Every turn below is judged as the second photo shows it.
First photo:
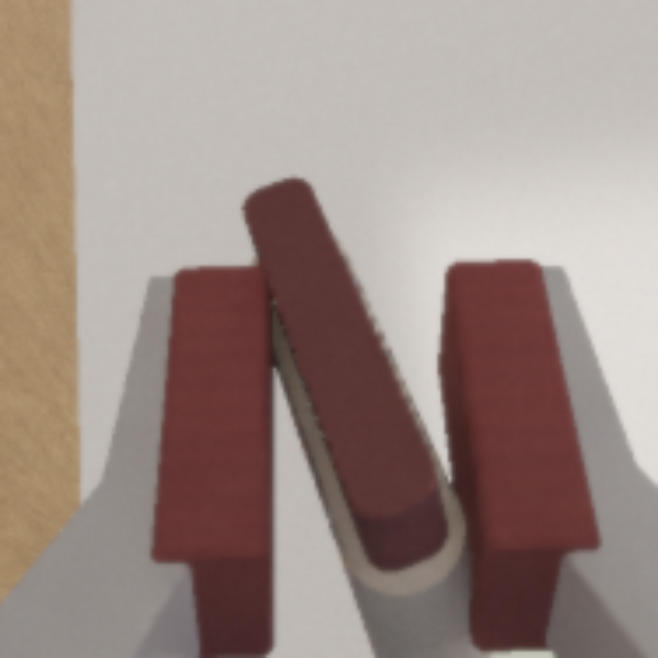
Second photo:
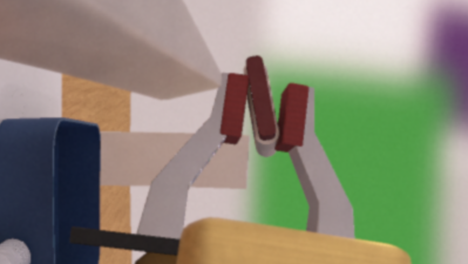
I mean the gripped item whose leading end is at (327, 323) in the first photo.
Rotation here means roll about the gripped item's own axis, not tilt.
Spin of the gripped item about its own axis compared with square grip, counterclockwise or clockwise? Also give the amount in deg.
counterclockwise, 17 deg

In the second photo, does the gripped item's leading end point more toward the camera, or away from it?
toward
